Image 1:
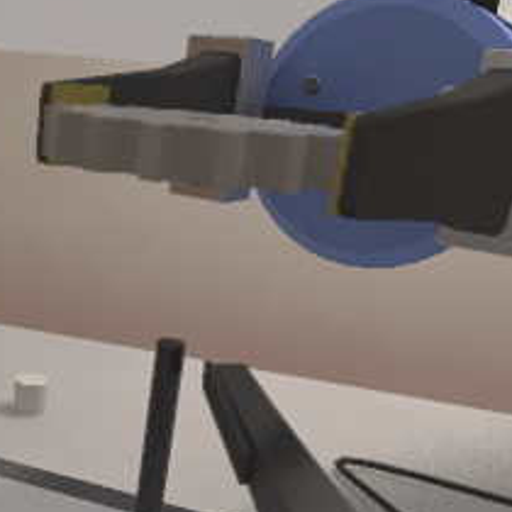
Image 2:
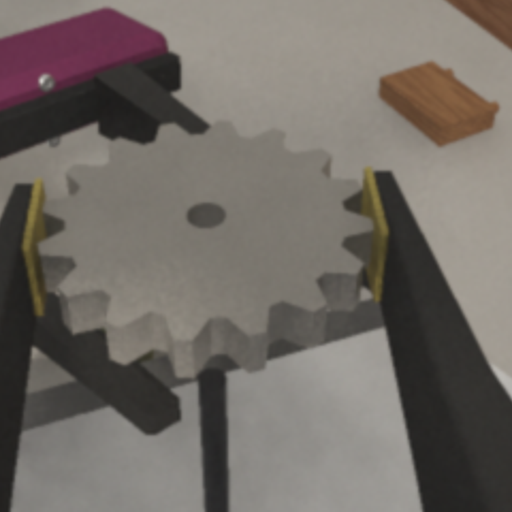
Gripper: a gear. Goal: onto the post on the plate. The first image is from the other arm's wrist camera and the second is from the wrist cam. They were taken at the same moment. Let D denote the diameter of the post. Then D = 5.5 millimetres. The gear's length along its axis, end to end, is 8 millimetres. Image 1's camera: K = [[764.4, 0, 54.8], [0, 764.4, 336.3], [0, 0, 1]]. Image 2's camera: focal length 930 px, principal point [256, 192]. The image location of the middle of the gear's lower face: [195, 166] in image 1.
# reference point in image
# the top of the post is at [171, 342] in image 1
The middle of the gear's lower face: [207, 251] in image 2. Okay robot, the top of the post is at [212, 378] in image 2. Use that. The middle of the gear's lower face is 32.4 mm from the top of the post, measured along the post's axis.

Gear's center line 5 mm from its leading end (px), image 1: [199, 136]
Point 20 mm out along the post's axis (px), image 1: [186, 236]
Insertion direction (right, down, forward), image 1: [-0.08, 0.94, 0.33]
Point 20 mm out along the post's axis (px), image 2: [209, 304]
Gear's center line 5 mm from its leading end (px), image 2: [206, 229]
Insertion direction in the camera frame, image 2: [-0.01, 0.78, 0.63]
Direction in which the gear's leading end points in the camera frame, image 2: [-0.01, 0.78, 0.63]
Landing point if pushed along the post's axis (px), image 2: [212, 378]
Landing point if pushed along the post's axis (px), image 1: [171, 342]
